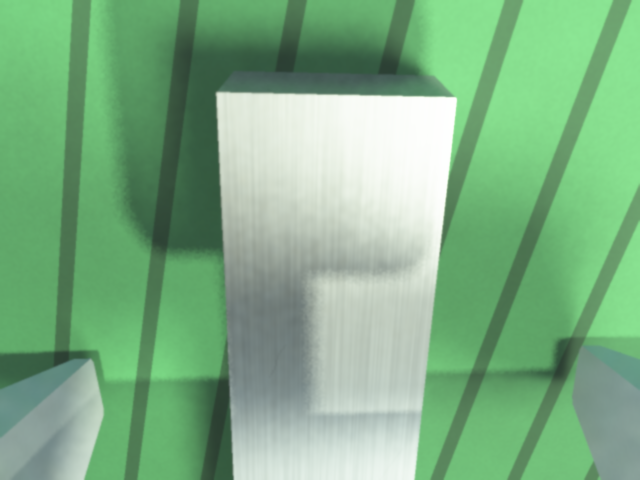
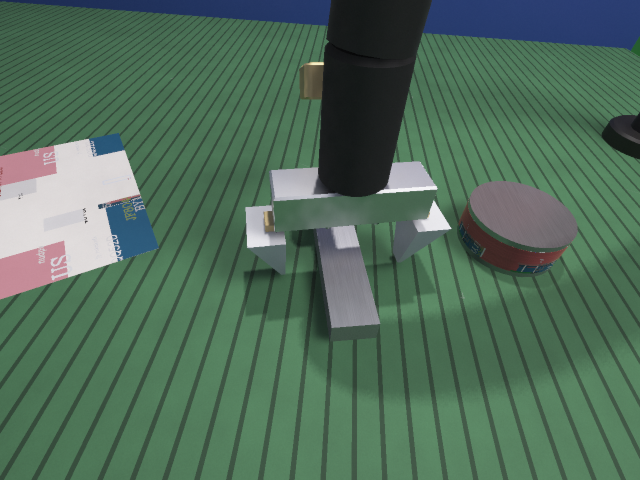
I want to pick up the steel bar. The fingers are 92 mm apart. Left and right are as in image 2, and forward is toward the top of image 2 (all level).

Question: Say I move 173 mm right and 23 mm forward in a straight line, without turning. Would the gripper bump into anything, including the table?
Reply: Yes.
